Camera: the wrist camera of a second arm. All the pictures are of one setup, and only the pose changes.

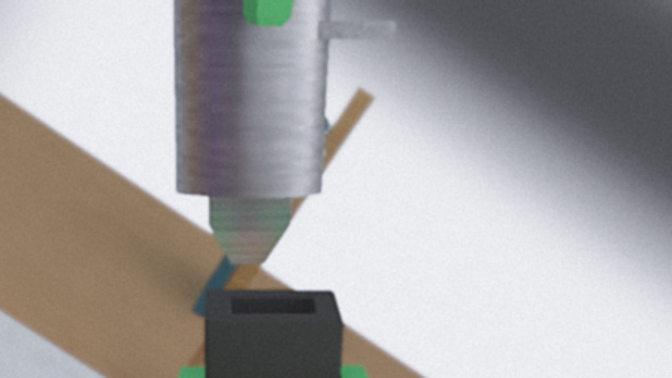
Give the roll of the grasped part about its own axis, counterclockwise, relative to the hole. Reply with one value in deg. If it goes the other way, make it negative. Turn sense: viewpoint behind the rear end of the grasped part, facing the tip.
2

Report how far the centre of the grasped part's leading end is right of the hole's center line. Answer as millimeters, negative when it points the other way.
-4

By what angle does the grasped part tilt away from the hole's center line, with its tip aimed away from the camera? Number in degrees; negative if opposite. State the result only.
-3

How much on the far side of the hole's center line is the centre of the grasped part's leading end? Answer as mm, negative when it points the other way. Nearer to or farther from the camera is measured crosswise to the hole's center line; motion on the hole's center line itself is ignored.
0

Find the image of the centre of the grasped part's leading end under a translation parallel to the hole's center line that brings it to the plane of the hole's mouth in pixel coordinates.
[247, 304]

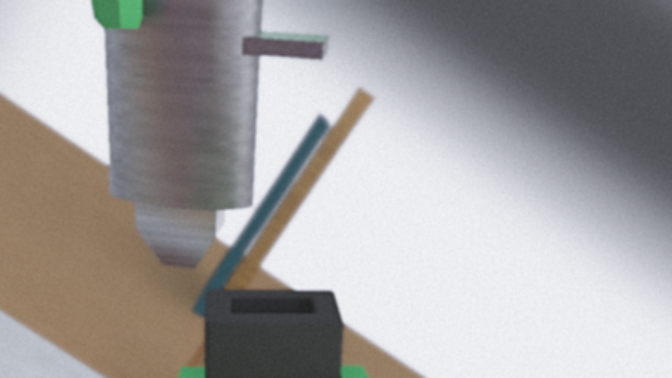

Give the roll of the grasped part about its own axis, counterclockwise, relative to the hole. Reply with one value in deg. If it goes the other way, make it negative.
-12

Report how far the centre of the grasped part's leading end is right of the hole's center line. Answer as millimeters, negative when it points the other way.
-15

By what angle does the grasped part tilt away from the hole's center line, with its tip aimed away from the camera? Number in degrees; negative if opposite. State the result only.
5

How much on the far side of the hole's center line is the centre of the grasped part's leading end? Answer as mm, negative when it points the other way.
1

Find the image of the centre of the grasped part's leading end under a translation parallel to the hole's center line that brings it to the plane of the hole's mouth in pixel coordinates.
[181, 303]

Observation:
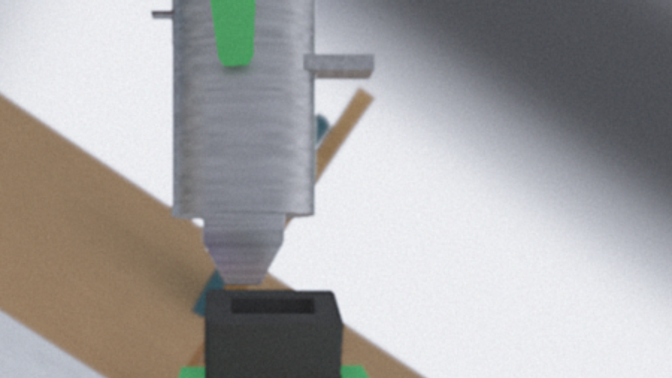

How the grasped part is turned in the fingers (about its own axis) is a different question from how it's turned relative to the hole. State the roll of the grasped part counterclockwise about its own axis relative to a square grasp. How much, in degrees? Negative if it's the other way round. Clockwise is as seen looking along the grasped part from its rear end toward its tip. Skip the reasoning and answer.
0

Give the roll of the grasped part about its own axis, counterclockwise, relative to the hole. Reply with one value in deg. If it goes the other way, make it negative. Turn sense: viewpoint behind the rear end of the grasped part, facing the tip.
0

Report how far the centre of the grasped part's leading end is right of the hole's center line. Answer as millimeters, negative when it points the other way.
-5

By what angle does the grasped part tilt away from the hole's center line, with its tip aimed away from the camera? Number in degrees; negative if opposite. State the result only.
-25

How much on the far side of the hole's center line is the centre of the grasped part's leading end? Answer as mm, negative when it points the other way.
-2

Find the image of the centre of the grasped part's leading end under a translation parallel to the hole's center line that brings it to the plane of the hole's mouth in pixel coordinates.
[243, 308]

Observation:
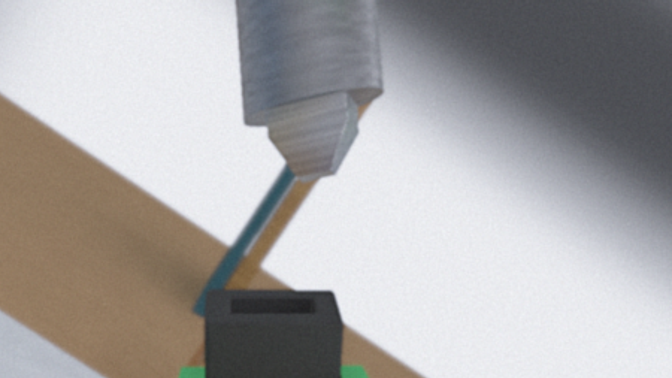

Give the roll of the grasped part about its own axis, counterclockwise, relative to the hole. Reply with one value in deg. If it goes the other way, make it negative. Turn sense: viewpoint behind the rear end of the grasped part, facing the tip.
-24

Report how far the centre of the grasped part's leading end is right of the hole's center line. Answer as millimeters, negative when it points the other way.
6

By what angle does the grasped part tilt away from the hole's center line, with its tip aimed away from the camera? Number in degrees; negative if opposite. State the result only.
-33

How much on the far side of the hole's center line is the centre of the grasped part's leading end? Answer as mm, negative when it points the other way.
0

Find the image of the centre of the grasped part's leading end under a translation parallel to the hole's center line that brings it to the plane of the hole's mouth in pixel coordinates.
[310, 305]

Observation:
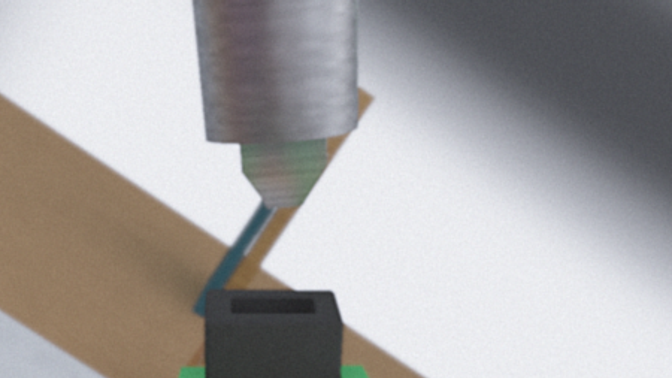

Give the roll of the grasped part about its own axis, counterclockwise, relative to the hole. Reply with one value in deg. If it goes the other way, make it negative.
0

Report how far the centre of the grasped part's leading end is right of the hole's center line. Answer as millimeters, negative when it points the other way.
2

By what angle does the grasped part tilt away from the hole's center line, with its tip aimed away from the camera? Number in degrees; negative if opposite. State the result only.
5

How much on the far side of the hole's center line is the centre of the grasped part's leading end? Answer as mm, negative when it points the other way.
0

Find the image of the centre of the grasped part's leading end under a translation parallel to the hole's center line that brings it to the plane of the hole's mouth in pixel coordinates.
[282, 305]

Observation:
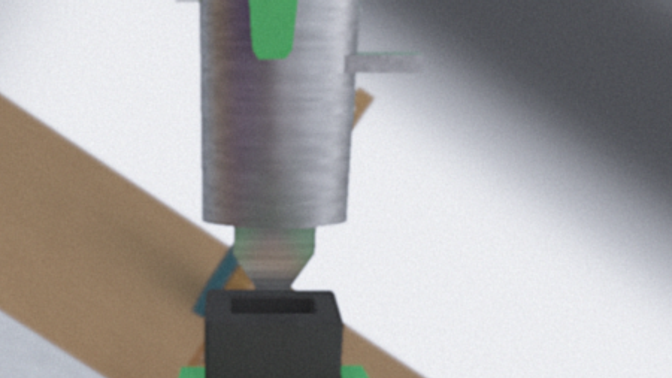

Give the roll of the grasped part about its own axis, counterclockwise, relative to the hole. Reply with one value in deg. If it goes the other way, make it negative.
0

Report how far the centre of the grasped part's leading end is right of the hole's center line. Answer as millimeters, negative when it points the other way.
0

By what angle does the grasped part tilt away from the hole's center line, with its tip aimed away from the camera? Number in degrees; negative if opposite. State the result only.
0

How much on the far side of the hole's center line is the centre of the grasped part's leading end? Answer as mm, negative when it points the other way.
0

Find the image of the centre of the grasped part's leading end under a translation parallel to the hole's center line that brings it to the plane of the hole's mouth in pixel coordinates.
[272, 304]

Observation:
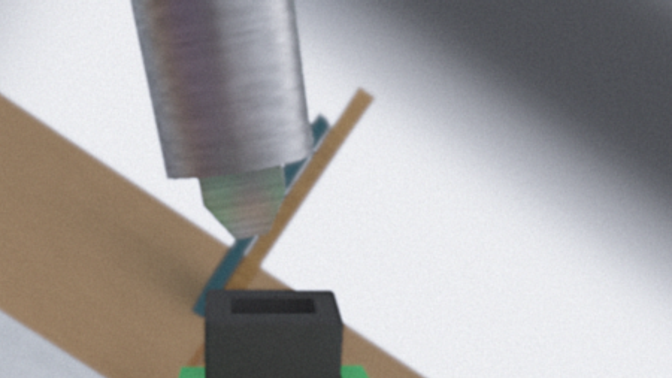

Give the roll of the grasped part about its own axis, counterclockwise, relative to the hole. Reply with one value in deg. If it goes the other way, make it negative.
-1

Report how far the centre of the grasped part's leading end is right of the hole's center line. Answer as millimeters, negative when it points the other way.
-4

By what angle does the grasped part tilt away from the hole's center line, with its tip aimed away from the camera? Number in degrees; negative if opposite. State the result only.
1

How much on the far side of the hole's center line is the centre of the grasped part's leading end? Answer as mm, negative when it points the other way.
0

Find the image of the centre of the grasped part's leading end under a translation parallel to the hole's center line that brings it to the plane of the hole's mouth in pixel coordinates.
[250, 304]

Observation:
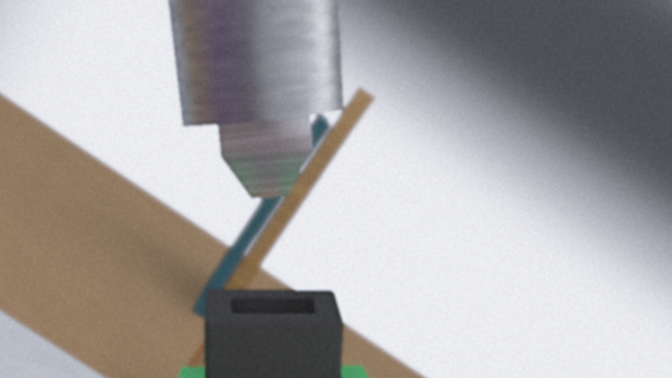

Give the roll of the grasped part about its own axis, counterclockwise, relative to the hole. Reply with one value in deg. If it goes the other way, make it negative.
0

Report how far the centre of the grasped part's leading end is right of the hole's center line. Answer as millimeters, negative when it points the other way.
-1

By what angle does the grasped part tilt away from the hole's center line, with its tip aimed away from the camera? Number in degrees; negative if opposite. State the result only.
-4

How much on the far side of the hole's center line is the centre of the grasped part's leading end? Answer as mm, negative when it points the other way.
-9

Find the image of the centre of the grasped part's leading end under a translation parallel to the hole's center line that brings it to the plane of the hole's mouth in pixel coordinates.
[266, 324]
